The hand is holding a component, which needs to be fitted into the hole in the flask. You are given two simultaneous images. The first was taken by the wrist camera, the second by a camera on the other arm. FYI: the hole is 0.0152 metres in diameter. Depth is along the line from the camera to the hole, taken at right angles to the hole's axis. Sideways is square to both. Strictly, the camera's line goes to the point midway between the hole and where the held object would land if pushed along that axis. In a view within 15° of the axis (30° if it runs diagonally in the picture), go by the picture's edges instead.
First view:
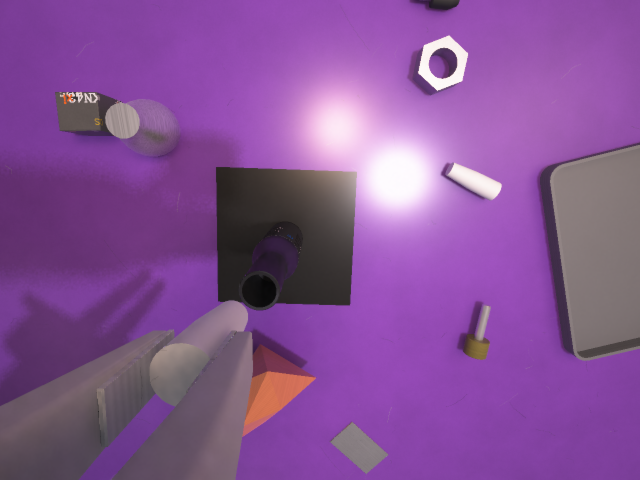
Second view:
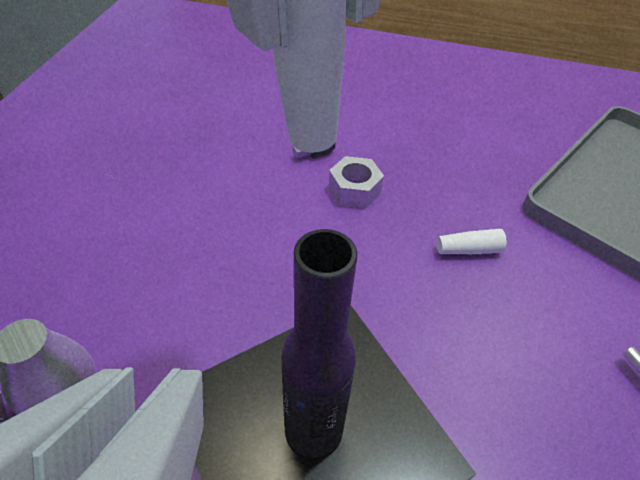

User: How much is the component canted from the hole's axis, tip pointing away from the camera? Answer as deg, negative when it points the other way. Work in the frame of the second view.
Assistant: -1

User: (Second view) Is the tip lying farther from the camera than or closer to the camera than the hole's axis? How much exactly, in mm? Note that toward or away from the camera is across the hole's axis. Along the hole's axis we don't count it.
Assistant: farther, 1.7 mm

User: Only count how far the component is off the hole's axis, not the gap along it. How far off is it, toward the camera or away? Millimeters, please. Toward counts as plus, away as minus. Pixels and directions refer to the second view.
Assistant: -1.7 mm
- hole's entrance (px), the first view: [259, 291]
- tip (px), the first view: [232, 316]
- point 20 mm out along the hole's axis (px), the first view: [251, 307]
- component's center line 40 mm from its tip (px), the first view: [182, 375]
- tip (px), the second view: [313, 137]
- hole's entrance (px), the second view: [325, 251]
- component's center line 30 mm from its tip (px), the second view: [306, 6]
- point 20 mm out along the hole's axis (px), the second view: [329, 202]
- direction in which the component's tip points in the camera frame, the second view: [0.03, 0.67, 0.74]
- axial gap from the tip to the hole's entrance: 38.9 mm
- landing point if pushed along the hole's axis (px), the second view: [309, 246]
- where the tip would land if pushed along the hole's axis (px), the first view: [252, 282]

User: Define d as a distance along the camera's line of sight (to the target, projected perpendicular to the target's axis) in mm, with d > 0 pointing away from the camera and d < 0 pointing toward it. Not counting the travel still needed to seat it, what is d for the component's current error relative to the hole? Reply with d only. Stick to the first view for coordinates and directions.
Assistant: -2.1

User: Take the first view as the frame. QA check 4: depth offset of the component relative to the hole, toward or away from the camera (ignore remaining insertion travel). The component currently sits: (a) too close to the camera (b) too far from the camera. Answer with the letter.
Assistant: a
